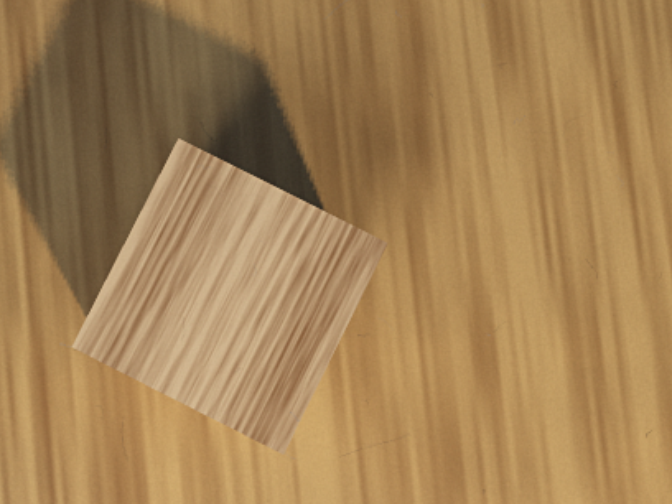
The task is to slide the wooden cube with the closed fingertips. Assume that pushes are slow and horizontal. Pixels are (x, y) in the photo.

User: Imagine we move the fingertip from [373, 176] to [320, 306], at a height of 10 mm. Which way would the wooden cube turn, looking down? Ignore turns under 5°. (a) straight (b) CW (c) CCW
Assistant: b
